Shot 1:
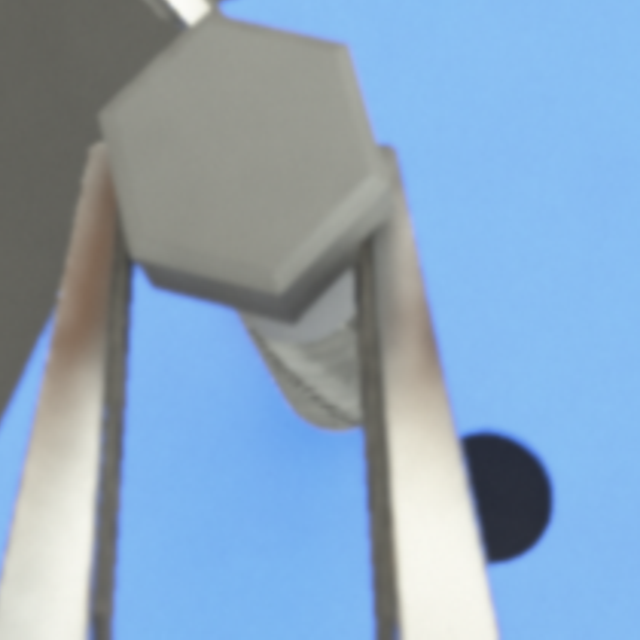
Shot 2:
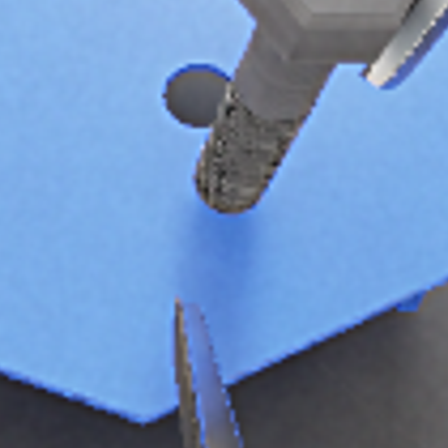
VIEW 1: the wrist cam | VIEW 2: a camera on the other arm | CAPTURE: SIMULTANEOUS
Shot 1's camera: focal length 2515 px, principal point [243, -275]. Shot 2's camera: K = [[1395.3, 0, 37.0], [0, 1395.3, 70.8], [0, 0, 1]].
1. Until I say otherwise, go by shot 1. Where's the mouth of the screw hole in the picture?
[488, 495]
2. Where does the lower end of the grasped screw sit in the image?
[338, 372]
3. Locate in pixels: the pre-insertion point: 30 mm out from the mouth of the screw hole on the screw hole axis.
[526, 415]
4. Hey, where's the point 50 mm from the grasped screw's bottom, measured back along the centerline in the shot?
[260, 191]
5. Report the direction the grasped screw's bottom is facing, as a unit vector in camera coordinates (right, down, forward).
[0.13, 0.45, 0.88]
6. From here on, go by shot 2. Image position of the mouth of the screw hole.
[200, 95]
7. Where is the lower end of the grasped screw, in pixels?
[228, 181]
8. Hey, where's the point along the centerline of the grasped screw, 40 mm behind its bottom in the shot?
[296, 44]
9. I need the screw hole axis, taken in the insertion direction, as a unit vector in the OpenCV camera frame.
[0.04, 0.51, 0.86]
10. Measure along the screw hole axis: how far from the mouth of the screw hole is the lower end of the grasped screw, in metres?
0.0023 m
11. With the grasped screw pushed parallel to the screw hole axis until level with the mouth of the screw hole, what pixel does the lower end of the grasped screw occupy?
[226, 189]
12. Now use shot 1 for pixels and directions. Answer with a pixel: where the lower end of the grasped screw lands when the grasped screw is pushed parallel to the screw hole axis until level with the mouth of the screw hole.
[337, 378]
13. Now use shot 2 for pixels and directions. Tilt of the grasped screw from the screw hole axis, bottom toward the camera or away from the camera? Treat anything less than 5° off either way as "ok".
ok
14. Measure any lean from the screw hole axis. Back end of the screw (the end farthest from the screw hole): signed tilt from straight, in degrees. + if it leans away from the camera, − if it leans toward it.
-4°
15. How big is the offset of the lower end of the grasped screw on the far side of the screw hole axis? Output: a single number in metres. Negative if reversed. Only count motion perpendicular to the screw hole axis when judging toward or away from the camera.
-0.0138
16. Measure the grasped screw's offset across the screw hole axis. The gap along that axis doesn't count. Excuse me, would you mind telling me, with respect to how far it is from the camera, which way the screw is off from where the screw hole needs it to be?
Too near the camera
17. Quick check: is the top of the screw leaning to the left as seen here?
No.
